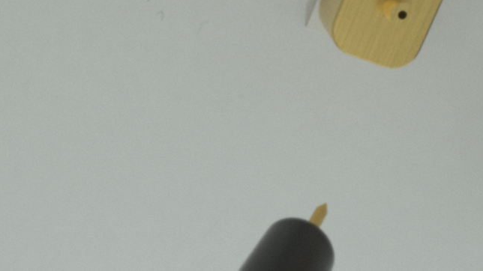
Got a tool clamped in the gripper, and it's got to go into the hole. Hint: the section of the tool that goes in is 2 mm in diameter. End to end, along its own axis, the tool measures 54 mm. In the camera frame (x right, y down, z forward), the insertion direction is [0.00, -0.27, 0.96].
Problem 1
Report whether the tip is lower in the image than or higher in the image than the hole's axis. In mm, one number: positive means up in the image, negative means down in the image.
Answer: -13.6
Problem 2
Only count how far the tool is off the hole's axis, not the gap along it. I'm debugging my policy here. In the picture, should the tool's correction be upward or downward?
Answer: Upward
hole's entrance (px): [402, 14]
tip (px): [325, 203]
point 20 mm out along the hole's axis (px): [422, 30]
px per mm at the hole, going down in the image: 3.4
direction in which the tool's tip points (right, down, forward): [0.37, -0.23, 0.90]
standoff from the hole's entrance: 88.9 mm
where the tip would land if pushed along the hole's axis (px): [282, 60]
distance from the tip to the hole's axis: 36.7 mm
